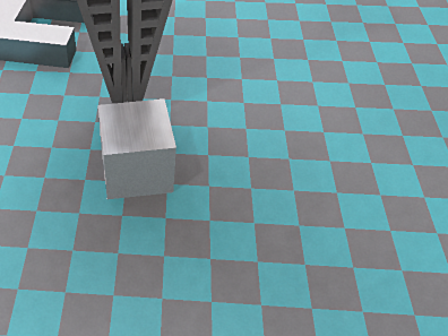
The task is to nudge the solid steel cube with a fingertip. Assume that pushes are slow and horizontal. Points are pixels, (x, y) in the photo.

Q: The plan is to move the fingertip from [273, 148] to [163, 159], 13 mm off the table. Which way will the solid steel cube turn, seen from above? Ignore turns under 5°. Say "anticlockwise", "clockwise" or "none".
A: clockwise
